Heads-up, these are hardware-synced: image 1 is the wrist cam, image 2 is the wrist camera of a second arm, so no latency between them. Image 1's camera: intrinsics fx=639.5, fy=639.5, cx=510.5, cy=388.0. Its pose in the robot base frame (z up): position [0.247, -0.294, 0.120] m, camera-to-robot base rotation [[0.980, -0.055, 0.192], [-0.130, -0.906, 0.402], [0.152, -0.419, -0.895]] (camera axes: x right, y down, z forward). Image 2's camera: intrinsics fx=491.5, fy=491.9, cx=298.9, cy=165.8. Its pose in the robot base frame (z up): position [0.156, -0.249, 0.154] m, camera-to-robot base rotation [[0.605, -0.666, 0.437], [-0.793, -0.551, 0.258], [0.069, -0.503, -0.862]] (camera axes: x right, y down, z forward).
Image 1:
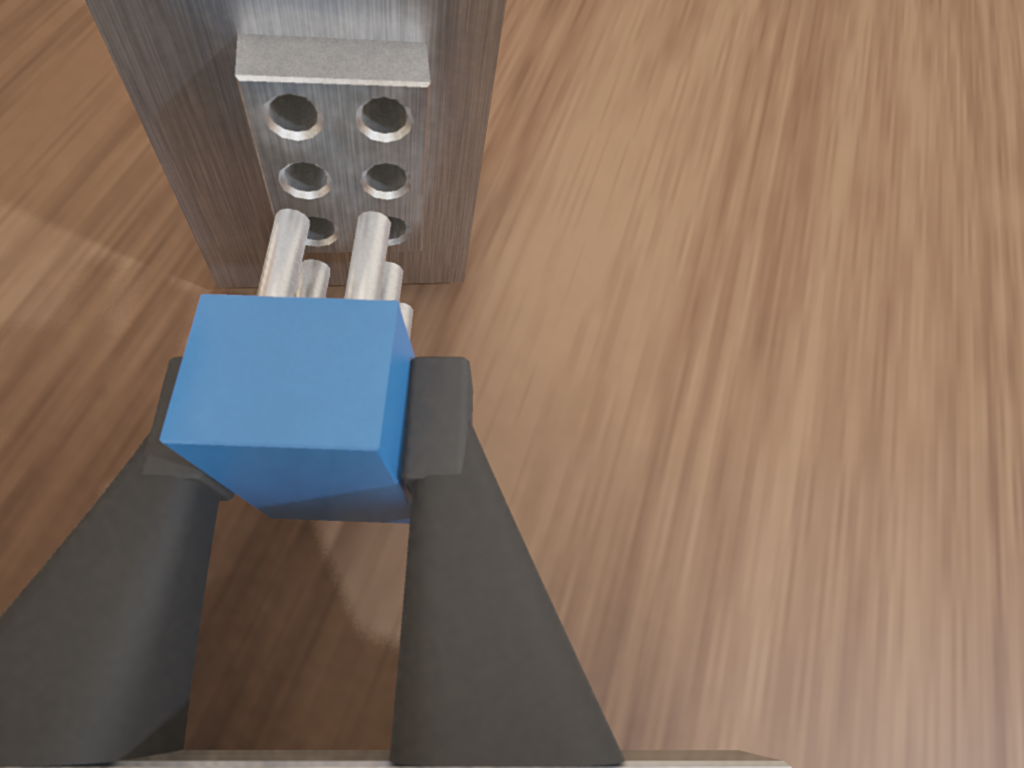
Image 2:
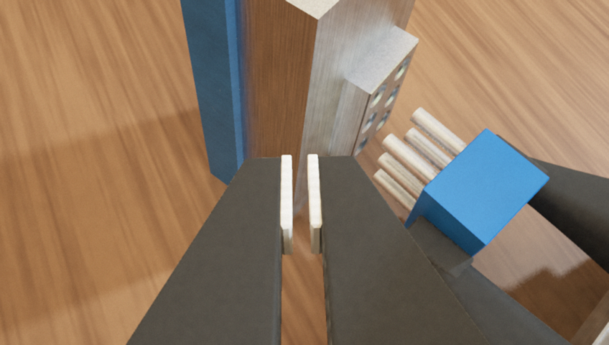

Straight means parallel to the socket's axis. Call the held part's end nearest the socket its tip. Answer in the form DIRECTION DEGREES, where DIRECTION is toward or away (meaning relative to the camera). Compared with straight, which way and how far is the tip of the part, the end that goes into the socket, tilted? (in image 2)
away 5
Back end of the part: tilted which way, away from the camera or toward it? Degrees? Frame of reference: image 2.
Toward the camera, 5°
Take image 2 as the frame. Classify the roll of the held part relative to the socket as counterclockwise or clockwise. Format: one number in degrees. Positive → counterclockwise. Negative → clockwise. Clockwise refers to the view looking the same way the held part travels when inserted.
9
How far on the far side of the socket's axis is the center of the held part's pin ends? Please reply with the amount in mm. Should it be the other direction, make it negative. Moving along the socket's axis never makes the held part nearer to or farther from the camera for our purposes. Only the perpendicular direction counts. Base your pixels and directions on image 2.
9.1
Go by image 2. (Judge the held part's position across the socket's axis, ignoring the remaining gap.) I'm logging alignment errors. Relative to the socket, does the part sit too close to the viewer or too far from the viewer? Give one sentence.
It sits too far from the viewer.
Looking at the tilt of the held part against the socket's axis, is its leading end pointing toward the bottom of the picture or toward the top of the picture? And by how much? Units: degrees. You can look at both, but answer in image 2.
Up, 8°
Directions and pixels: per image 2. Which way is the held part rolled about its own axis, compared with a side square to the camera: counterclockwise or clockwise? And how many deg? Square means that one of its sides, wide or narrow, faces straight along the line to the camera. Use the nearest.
Clockwise, 25°
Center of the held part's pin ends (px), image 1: [352, 269]
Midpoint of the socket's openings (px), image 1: [346, 181]
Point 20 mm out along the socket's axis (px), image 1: [350, 292]
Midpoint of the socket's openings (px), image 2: [381, 108]
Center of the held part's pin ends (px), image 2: [395, 145]
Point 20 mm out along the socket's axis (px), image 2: [441, 146]
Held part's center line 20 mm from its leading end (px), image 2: [446, 190]
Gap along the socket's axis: 8.0 mm
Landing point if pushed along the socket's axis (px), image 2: [372, 131]
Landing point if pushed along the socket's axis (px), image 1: [350, 229]
